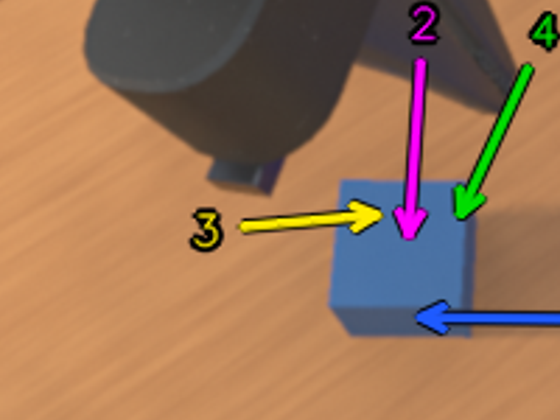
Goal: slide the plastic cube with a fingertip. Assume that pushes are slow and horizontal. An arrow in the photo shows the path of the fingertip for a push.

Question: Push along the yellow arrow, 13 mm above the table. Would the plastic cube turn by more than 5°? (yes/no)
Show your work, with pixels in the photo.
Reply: The push goes from (243, 226) to (376, 214).
In the photo, it goes mostly right.
The center of mass is at (407, 260). Projected to the push's height, it's at (409, 264).
The push's line passes above the center of mass.
Pushing right, above the center of mass, turns it clockwise.
Answer: yes
